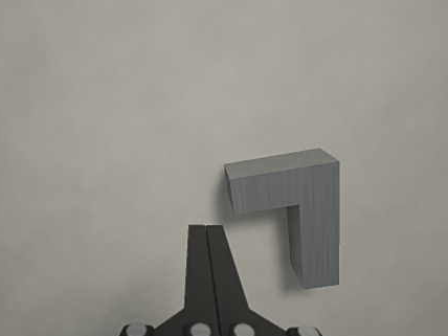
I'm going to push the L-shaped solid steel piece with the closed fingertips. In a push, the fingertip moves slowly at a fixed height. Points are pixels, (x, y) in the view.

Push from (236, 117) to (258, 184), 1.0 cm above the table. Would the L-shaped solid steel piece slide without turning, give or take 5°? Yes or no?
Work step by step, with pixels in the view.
In the view, it goes mostly down.
The center of mass is at (296, 209). Projected to the push's height, it's at (293, 205).
The push's line passes left of the center of mass.
Pushing down, left of the center of mass, turns it counterclockwise.
Answer: No
